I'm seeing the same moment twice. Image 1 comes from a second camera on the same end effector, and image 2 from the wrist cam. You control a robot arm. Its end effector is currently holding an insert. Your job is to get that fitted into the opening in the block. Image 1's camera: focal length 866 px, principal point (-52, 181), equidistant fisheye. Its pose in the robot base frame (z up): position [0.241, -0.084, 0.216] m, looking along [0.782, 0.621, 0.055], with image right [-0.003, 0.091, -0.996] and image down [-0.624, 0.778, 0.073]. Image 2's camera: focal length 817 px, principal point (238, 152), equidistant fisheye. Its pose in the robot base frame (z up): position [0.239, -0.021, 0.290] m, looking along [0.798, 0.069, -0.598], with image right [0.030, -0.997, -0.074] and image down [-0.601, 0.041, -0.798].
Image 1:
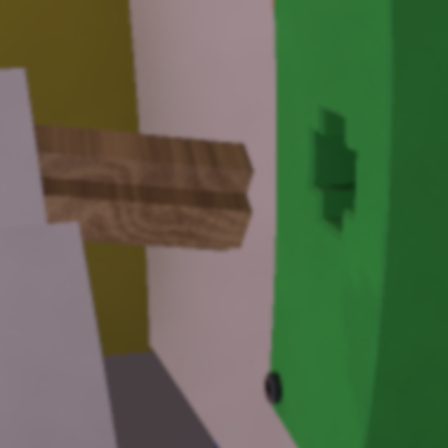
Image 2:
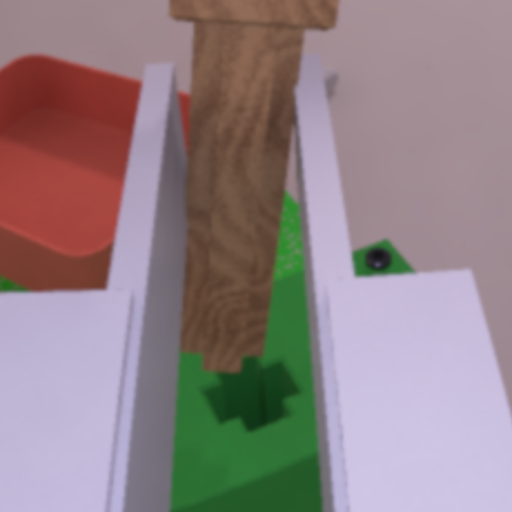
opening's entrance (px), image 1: (330, 171)
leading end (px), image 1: (236, 198)
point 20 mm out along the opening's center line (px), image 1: (191, 181)
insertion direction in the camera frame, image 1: [1.00, -0.07, -0.05]
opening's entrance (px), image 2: (251, 389)
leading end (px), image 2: (221, 341)
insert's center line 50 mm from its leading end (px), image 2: (243, 81)
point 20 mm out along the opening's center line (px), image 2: (243, 317)
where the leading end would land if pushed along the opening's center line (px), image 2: (228, 386)
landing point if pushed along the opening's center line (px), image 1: (323, 191)
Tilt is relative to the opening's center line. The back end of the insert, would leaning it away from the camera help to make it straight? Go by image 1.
Yes
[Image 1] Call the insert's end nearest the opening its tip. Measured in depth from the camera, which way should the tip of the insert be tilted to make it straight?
Toward the camera
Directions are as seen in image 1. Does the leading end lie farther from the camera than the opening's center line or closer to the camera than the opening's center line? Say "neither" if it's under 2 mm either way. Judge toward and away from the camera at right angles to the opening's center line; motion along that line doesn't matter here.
farther
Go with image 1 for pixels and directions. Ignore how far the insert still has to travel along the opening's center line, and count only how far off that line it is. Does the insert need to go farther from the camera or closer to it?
Closer to the camera, by 3.4 mm.
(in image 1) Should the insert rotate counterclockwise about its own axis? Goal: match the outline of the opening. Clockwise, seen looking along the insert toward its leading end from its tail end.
yes
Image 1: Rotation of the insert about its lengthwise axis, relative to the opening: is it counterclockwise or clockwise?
clockwise
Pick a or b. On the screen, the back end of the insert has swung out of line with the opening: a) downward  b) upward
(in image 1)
b
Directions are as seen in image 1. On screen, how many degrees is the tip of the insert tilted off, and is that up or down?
9°, down
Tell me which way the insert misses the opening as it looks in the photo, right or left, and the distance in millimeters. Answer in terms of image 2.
Left, 4.1 millimeters
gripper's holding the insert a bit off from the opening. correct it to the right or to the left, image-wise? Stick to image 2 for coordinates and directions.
to the right
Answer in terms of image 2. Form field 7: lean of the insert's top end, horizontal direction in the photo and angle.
Right, 9°
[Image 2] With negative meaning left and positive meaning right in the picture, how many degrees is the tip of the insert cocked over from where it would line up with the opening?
-9°
